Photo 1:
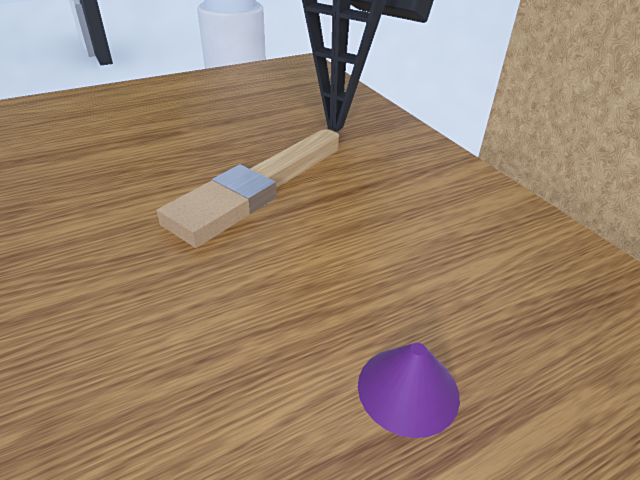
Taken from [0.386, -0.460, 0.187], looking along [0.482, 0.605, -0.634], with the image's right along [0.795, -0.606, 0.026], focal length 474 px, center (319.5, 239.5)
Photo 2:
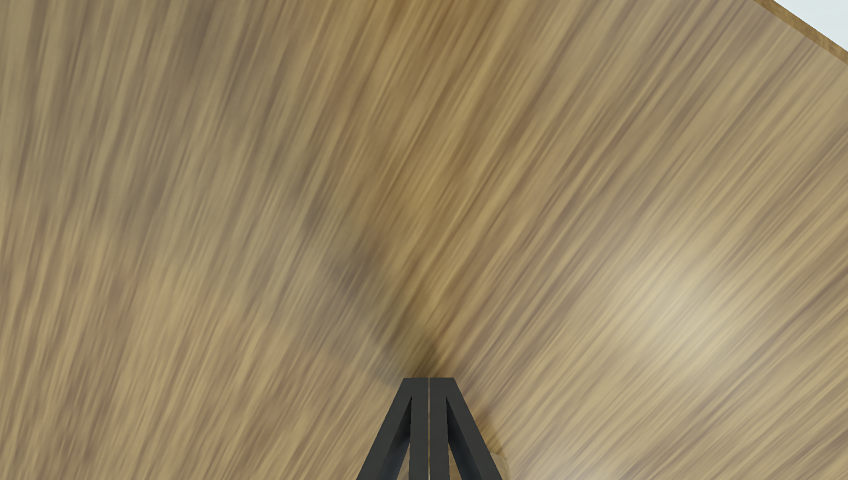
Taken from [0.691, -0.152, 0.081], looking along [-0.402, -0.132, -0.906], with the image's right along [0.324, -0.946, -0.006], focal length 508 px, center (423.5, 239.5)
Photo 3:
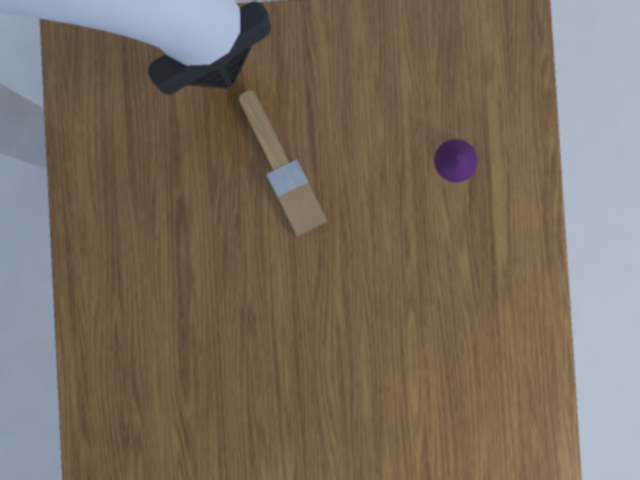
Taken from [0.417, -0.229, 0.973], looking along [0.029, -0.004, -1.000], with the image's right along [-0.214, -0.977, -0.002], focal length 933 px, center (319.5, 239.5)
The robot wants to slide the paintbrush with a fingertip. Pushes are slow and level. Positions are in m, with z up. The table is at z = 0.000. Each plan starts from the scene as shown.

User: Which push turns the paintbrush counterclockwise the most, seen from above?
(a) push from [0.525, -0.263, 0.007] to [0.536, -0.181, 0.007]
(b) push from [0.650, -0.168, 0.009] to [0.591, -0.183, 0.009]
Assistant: (a)
